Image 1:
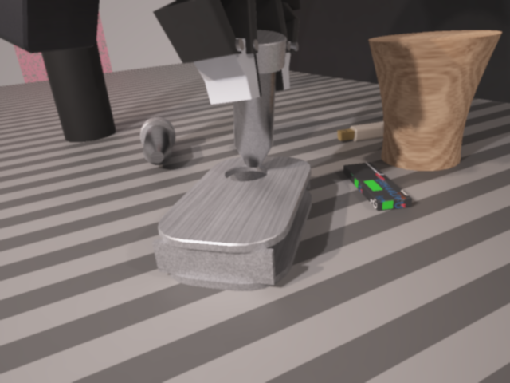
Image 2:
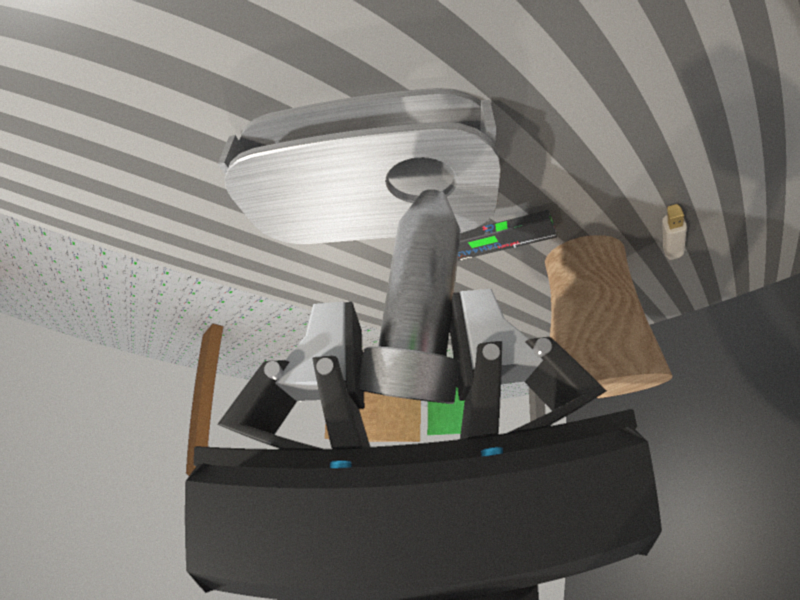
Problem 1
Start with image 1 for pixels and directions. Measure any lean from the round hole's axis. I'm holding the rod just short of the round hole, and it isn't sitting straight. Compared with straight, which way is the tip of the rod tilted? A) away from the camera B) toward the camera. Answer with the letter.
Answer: A
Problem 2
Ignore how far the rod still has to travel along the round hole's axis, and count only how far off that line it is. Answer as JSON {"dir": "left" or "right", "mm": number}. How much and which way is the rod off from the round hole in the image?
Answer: {"dir": "right", "mm": 4.2}
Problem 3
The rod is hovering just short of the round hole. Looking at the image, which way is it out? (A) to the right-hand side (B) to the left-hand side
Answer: A
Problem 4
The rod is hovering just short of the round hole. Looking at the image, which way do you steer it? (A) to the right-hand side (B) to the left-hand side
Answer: B
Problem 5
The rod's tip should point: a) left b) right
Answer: b
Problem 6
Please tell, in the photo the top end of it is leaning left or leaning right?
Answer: right
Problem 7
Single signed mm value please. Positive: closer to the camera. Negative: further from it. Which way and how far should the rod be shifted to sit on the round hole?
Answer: 2.6
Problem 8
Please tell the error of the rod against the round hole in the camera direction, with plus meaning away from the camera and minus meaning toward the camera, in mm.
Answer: +2.6 mm
